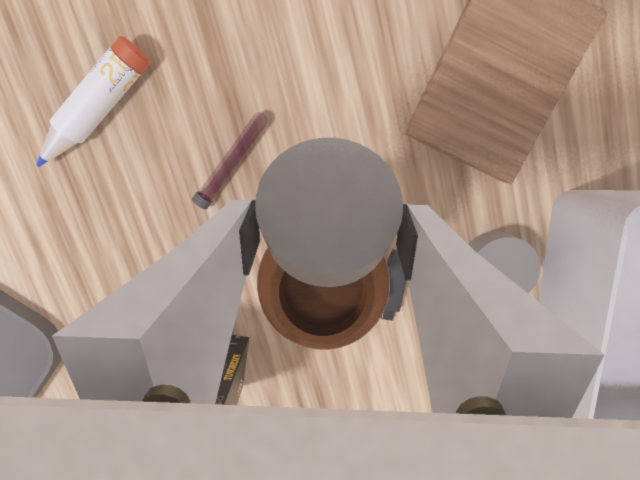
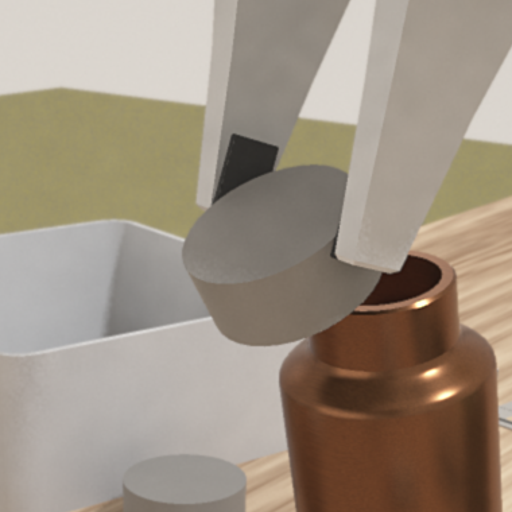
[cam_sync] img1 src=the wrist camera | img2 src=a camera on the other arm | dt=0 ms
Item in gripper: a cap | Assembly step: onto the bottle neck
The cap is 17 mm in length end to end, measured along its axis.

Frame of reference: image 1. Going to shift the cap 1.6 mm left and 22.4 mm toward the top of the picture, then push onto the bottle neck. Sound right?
Not yet. That move goes the wrong way. Tilt the cap's rear end 18 degrees toward the bottom of the picture, pivoting on its leading end. Shift the cap 1.6 mm left and 22.4 mm toward the bottom of the picture. Then guide it straight on.
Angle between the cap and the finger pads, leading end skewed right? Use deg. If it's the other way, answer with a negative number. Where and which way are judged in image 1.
-1
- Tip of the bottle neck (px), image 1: [322, 292]
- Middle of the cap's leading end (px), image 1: [327, 223]
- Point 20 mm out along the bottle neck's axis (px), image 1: [322, 303]
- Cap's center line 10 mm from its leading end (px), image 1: [328, 212]
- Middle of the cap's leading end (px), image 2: [297, 285]
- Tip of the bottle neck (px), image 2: [378, 278]
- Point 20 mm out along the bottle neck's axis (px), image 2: [371, 195]
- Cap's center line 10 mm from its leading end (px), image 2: [281, 249]
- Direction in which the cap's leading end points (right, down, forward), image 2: [0.38, 0.69, 0.62]
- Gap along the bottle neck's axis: 6.4 mm
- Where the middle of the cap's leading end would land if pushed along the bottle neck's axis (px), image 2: [300, 311]
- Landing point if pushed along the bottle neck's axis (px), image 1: [327, 224]
